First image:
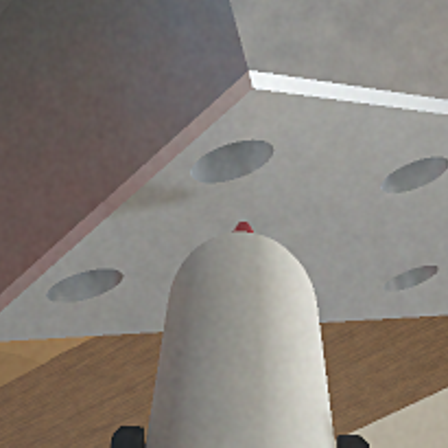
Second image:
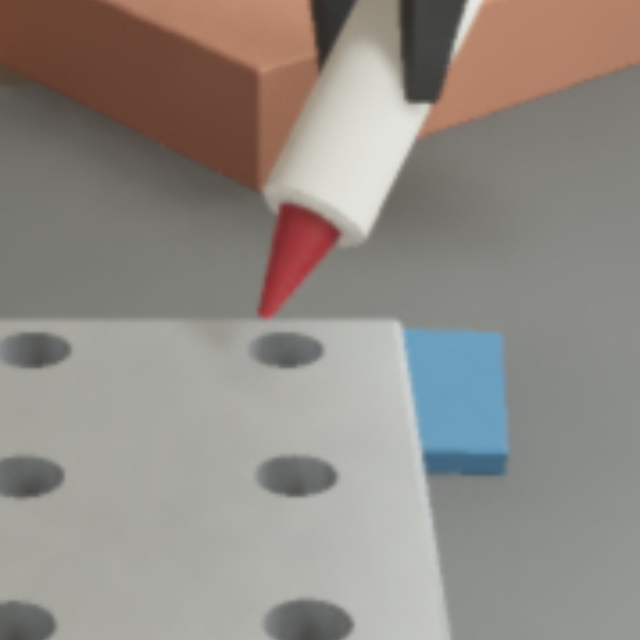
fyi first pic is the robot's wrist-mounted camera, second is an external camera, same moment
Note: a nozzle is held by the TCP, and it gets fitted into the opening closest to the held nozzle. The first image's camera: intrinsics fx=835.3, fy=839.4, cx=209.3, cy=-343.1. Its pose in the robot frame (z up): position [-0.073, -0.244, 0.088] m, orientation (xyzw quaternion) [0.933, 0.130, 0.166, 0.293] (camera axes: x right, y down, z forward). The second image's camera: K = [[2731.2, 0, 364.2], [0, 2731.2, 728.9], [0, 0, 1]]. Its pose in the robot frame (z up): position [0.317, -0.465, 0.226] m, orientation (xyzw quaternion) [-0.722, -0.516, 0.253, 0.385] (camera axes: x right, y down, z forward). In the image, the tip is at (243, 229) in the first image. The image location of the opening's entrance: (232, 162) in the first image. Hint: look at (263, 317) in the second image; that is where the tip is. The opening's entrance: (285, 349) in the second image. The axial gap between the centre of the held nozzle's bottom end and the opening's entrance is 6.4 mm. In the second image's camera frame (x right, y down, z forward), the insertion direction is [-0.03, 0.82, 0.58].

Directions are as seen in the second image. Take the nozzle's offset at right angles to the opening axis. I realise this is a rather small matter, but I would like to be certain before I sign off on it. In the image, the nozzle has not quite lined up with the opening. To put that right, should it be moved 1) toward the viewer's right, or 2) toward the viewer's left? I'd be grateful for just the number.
1
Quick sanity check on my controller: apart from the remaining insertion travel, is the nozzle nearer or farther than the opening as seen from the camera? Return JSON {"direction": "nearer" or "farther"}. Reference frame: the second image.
{"direction": "nearer"}
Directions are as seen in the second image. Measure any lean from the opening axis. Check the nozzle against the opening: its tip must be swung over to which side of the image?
Right
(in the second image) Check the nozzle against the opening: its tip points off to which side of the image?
Left
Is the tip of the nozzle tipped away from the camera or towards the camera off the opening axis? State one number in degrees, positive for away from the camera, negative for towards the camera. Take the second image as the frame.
-42.4
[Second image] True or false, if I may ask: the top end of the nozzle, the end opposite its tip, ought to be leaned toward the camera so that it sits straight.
True
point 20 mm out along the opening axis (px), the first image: (277, 351)
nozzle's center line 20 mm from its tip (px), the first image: (242, 333)
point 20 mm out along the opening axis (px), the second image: (287, 222)
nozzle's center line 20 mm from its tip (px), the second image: (323, 195)
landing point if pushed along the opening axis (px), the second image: (262, 357)
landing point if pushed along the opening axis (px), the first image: (230, 175)
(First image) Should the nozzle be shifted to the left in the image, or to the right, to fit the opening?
It should be shifted to the right.
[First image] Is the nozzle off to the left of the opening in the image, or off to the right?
It's off to the left.
